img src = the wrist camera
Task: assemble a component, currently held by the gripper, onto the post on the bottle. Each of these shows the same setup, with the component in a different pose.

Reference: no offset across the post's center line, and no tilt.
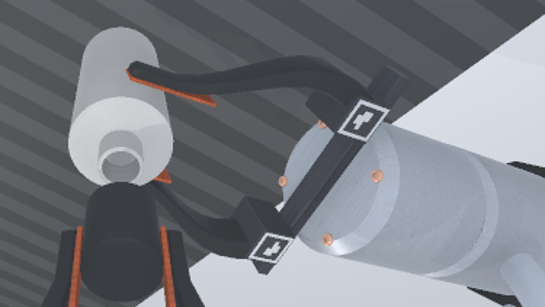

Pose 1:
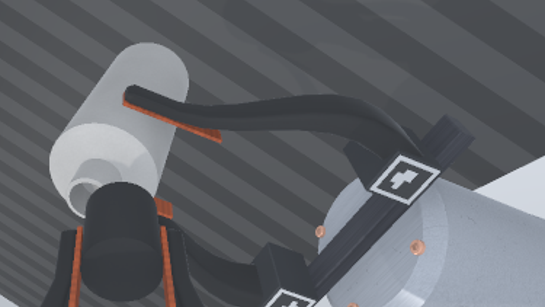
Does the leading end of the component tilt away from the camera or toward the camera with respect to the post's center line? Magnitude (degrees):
away, 5°
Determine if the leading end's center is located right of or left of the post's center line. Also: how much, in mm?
right, 10 mm

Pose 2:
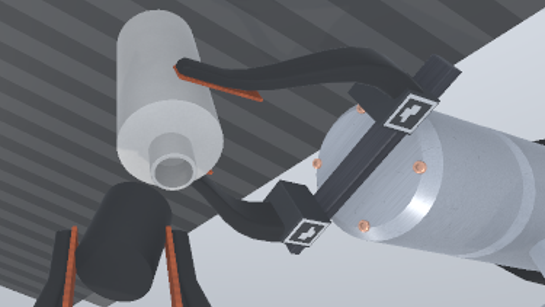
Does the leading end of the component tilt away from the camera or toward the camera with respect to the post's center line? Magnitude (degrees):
away, 6°
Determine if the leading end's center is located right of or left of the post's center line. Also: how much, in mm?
left, 12 mm

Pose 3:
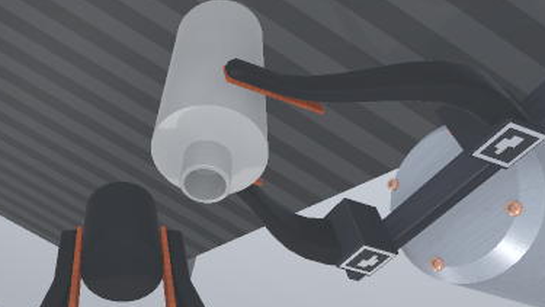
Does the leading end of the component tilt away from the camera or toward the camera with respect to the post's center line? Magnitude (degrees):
away, 10°
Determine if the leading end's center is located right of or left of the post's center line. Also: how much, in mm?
left, 22 mm

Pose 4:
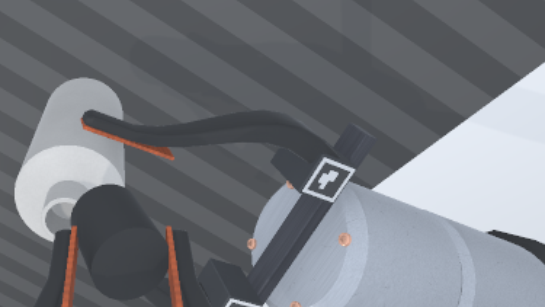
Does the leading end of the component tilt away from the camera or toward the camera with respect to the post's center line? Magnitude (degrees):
away, 2°
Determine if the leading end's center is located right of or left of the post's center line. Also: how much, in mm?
right, 11 mm

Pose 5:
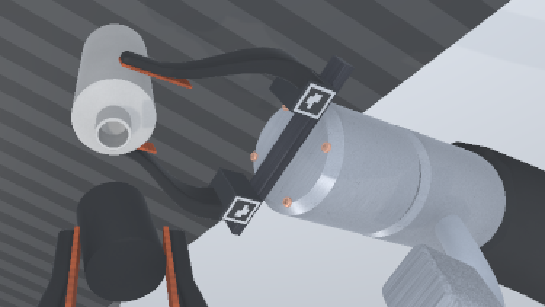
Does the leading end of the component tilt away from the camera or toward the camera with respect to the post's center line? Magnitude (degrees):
0°
